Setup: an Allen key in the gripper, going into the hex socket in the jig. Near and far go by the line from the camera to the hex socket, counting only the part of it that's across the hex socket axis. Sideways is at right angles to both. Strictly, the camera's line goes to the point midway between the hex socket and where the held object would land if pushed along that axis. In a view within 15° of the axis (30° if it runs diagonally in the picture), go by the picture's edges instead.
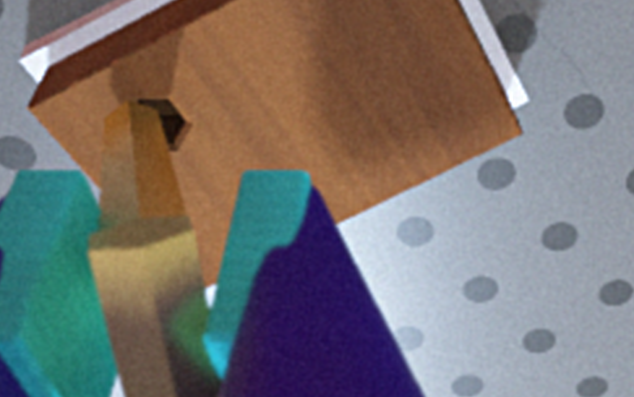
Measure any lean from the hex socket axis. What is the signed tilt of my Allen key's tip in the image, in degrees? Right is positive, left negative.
-4°
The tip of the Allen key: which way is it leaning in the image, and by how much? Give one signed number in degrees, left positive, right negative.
4°
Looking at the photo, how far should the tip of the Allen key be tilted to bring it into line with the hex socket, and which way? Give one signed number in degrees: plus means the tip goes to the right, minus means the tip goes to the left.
4°
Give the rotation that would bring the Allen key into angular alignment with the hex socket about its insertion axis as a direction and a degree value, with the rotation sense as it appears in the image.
anticlockwise 24 deg
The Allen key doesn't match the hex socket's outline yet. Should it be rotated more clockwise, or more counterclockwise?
It should be rotated more counterclockwise.
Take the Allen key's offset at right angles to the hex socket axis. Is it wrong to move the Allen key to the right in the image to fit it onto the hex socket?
No
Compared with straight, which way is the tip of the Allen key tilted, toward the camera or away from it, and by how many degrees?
Away from the camera, 21°
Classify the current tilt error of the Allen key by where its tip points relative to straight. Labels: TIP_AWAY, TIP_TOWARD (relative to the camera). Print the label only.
TIP_AWAY
